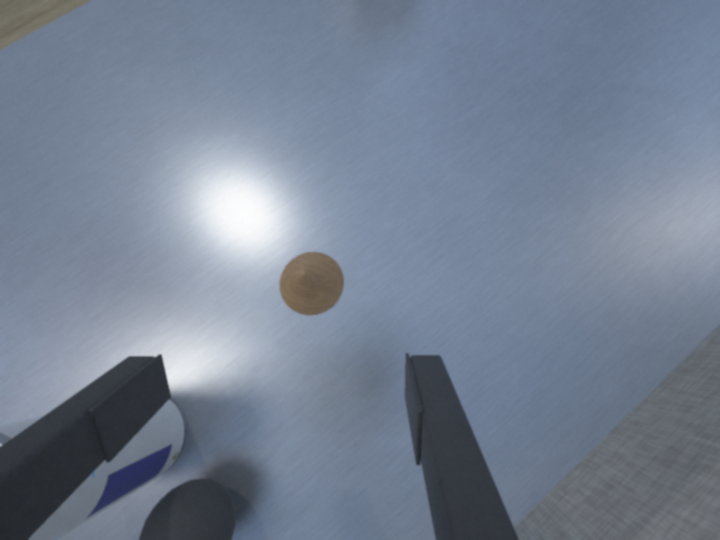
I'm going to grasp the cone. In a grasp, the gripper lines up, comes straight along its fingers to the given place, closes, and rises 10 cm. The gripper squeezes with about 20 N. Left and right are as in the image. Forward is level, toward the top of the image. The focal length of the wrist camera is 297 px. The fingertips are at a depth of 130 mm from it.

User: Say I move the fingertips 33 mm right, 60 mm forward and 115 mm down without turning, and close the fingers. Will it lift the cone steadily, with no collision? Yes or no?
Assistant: No

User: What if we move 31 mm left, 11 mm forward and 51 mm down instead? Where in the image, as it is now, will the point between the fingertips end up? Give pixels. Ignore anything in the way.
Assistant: (259, 348)

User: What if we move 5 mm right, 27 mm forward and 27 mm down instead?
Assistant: (311, 319)

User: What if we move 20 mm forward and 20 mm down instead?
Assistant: (297, 331)

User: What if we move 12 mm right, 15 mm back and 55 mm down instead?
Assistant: (328, 393)
